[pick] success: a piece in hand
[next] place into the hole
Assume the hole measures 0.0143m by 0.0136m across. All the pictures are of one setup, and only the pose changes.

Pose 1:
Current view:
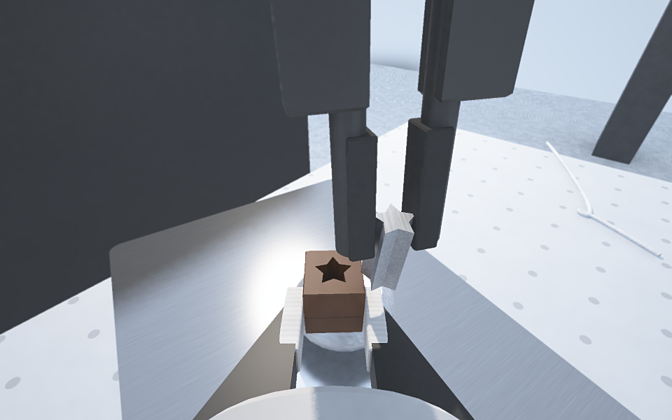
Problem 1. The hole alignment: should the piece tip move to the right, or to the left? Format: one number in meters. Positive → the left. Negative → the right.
0.0174
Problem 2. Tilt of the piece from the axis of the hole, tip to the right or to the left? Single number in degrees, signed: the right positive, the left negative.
-4
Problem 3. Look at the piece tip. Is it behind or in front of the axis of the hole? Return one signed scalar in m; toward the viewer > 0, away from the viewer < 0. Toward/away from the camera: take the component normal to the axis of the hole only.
0.0041
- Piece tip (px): (380, 276)
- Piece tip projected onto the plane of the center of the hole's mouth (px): (379, 282)
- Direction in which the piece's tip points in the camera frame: [-0.07, 0.74, 0.67]
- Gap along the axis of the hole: 0.0030 m

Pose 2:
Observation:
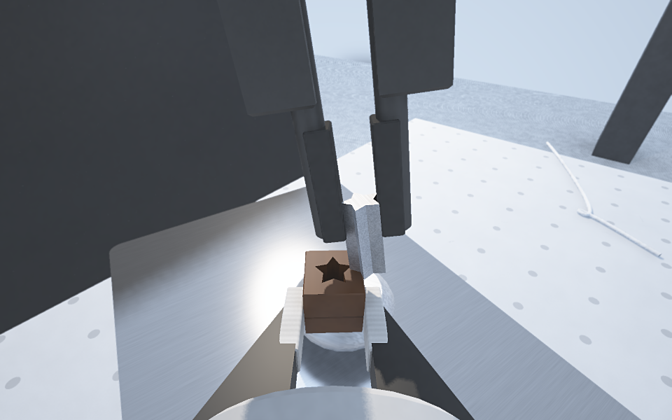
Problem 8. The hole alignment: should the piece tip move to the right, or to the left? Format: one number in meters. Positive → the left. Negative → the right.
0.0135
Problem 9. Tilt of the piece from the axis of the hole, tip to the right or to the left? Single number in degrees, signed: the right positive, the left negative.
9
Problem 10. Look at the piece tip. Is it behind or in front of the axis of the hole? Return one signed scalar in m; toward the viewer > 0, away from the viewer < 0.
-0.0015
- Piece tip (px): (368, 267)
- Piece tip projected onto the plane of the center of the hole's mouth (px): (368, 269)
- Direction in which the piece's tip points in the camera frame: [0.14, 0.87, 0.47]
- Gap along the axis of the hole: 0.0014 m

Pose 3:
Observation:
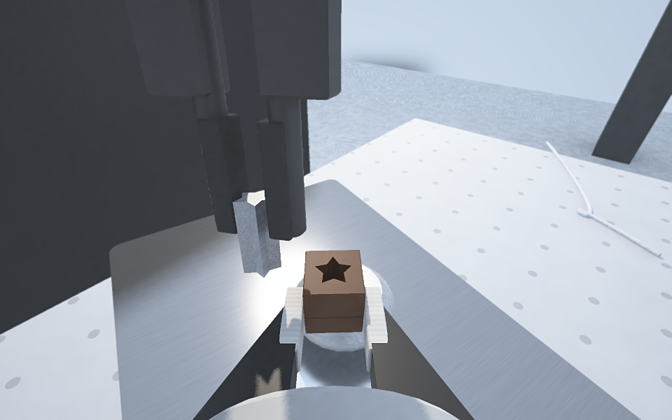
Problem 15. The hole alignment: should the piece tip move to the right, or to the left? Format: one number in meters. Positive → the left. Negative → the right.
-0.0264
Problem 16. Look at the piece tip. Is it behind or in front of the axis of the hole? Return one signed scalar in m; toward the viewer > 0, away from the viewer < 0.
-0.0049
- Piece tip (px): (262, 266)
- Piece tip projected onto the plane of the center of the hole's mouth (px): (263, 268)
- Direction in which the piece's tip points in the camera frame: [0.00, 0.90, 0.44]
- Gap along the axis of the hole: 0.0013 m

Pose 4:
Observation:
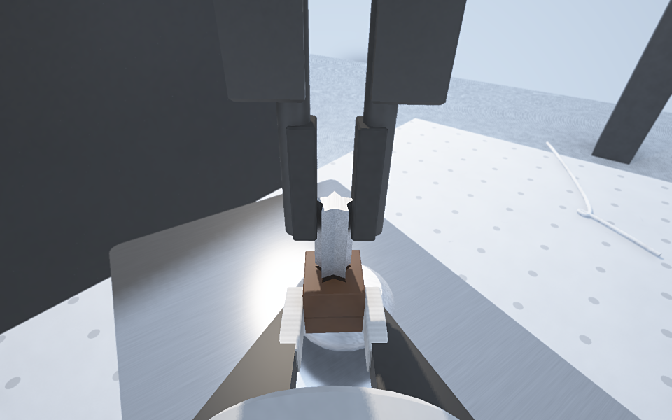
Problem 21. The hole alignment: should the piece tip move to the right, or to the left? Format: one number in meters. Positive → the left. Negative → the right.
-0.0001
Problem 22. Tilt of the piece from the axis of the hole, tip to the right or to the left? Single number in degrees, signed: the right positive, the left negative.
-1
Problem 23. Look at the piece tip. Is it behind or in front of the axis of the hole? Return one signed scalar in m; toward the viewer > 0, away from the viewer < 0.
0.0000
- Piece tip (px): (333, 267)
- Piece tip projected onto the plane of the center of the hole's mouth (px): (333, 270)
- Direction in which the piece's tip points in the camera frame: [-0.02, 0.84, 0.53]
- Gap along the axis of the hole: 0.0018 m

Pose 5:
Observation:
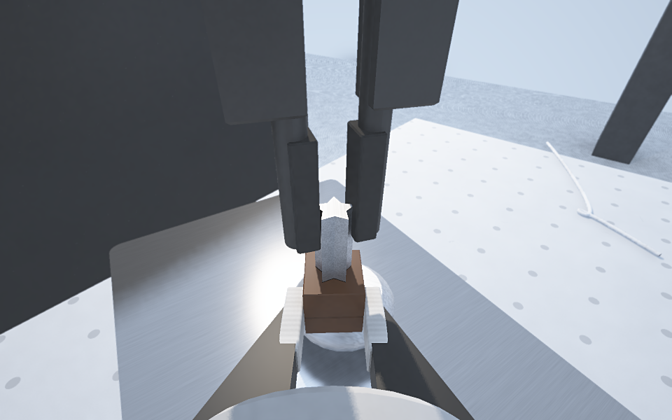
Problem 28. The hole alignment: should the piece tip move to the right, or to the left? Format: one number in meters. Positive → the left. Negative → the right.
0.0000
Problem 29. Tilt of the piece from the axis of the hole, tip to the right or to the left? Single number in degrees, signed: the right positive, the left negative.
0
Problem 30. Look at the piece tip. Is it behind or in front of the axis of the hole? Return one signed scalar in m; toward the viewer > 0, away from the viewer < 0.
0.0000
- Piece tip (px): (333, 270)
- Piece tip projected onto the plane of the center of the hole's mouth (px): (333, 270)
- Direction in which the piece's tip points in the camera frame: [-0.02, 0.81, 0.58]
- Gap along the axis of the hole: 0.0002 m

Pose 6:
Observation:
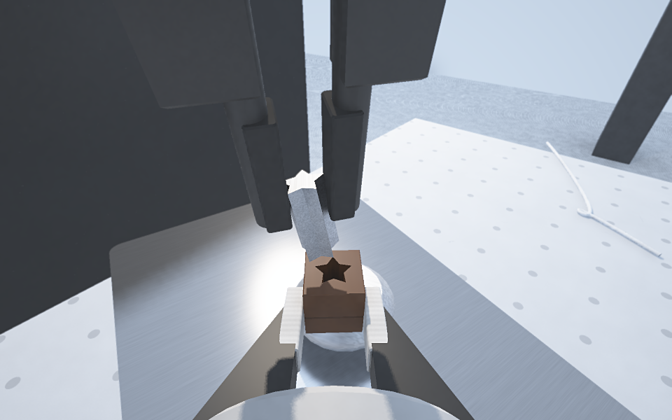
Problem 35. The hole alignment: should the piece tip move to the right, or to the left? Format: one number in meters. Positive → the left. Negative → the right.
-0.0046
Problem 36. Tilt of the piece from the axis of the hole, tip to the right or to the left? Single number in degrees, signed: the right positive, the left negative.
11
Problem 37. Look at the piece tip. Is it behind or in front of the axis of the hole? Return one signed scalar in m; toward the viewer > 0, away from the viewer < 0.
-0.0004
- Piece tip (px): (320, 248)
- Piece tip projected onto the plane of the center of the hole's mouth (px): (321, 269)
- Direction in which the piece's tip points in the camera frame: [0.17, 0.79, 0.58]
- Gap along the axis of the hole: 0.0111 m
